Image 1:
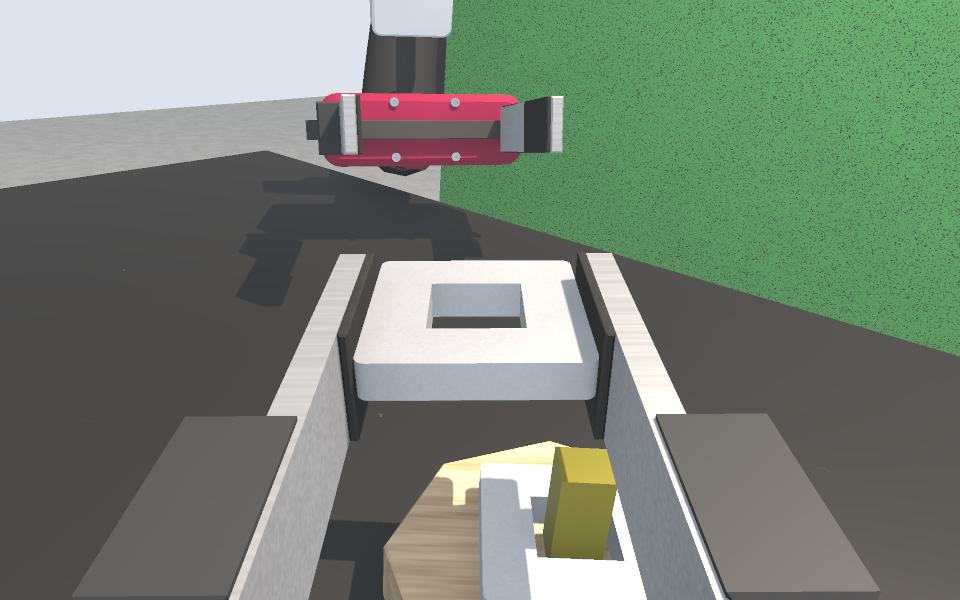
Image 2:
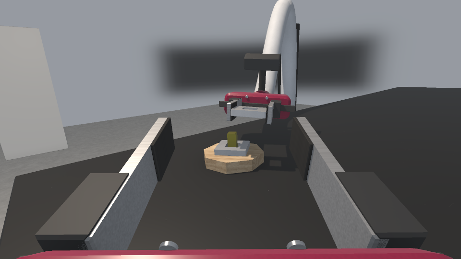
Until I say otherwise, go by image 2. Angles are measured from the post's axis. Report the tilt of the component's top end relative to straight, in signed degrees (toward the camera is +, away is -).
-2°
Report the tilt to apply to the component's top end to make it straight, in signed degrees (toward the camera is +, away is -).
+2°
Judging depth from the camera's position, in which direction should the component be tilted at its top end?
Toward the camera's position
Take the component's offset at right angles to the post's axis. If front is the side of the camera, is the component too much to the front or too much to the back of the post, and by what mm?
Too much to the front, 10.1 mm.
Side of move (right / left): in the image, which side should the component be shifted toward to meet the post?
Left
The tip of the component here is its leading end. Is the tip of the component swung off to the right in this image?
No.
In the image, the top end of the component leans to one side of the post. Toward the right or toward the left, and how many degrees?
Toward the right, 5°
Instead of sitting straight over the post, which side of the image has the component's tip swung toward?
Left
